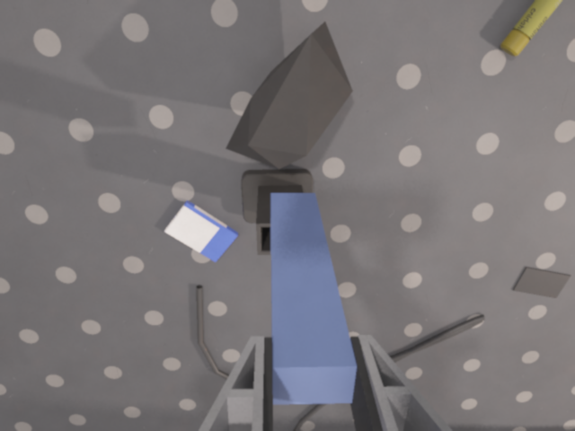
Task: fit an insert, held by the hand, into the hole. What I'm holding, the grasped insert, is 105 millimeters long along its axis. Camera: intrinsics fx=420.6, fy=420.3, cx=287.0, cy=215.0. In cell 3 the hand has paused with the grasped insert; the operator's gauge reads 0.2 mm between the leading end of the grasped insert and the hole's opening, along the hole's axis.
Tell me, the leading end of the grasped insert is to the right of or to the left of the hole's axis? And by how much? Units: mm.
right, 6.3 mm

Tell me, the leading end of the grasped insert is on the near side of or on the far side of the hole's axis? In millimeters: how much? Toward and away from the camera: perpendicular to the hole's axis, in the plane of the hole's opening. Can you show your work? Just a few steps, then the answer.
Tip at (292, 205), hole at (282, 239)
Gap along the axis ≈ 0.2 mm
Pushed straight in, it lands at (292, 205)
Its miss has a component of 32.5 px to the near side
Scale that way ≈ 1.8 px/mm
Offset = 32.5 / 1.8 = 18.1 mm
=> near side, 18.1 mm
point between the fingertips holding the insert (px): (310, 358)
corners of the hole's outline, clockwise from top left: (260, 227), (304, 226), (303, 250), (261, 251)
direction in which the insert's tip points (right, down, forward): [-0.04, -0.46, 0.89]
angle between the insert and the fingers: 0 degrees
